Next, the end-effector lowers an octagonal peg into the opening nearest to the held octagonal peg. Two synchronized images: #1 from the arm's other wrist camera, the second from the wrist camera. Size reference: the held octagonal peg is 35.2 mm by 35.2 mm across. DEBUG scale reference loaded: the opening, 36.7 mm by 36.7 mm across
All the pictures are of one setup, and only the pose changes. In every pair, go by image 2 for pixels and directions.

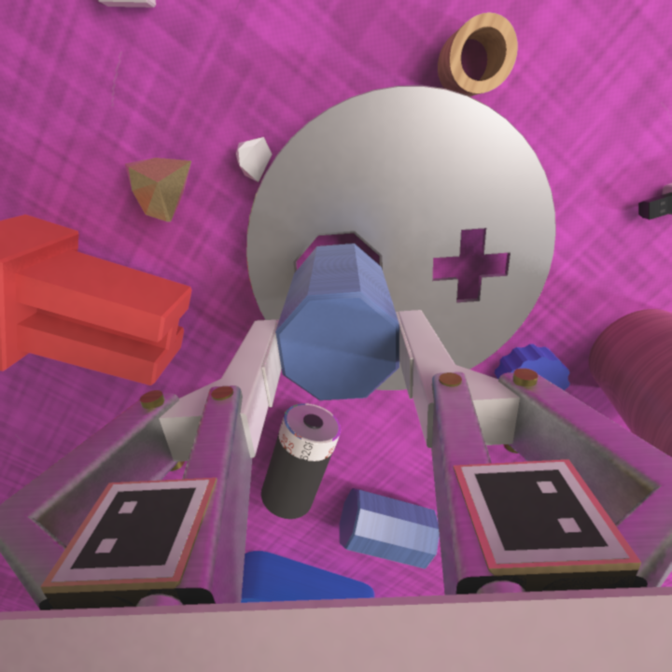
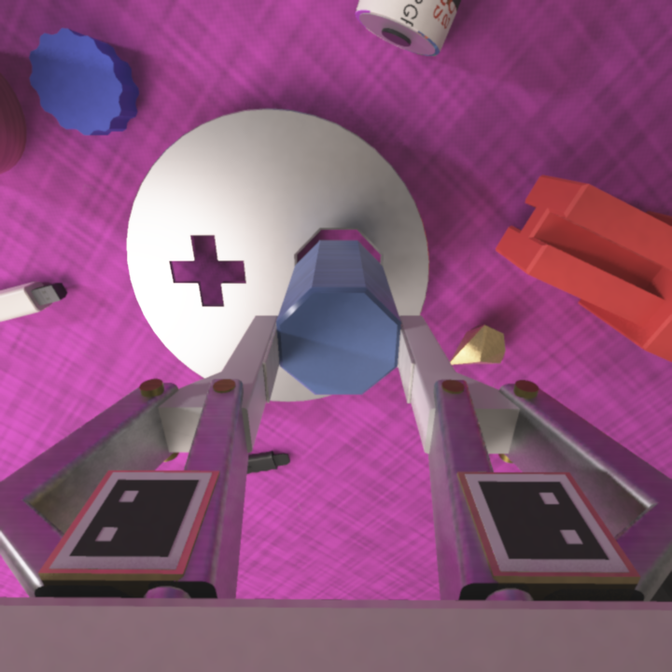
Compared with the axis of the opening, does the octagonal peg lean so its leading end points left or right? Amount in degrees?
0°
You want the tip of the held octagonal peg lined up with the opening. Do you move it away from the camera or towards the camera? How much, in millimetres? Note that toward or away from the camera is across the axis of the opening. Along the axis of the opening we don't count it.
0 mm
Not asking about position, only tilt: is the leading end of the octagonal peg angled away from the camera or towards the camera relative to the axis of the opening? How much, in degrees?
0°
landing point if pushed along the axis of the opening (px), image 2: (338, 272)
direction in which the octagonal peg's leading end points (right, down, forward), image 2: [0.01, -0.45, 0.89]
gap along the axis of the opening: 13 mm

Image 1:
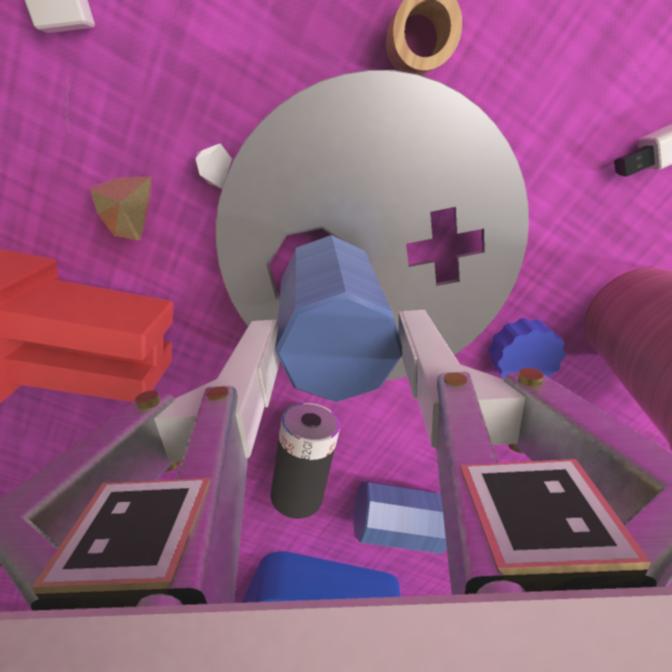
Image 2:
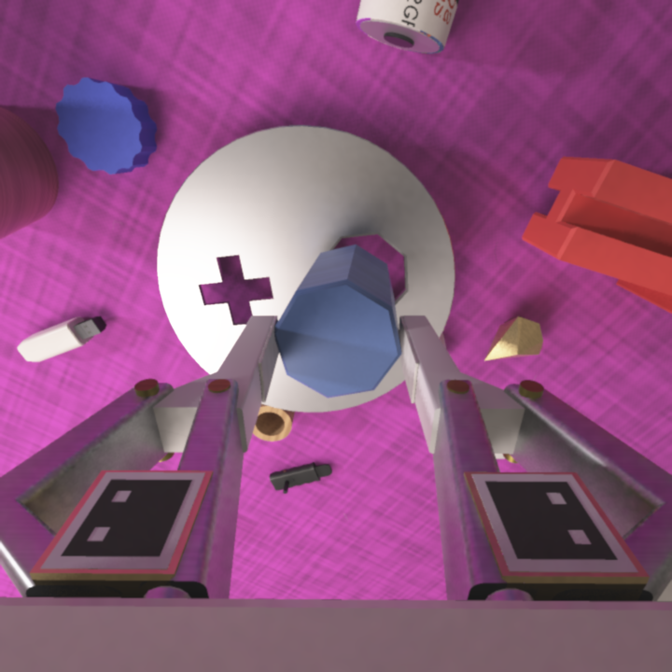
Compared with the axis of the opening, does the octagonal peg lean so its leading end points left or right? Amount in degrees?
right, 3°
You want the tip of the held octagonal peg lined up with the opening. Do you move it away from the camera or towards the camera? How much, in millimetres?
0 mm
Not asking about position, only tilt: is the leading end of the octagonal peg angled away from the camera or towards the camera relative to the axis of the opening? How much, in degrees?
away, 3°
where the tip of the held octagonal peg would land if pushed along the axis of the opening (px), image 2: (348, 280)
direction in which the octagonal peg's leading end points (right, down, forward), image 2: [0.09, -0.39, 0.92]
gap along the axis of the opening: 13 mm
